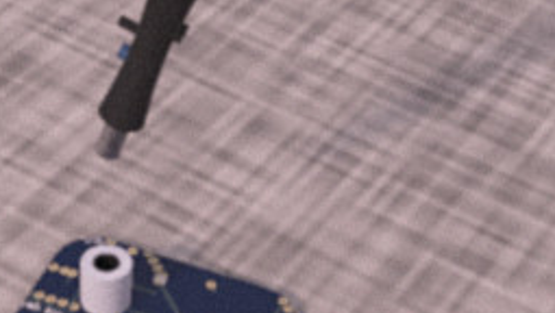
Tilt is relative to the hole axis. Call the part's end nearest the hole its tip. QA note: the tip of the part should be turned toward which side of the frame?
Right
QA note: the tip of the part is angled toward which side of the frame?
Left
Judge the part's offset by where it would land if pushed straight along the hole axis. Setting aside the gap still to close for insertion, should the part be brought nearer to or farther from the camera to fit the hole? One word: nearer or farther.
nearer
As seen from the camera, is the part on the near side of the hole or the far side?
far
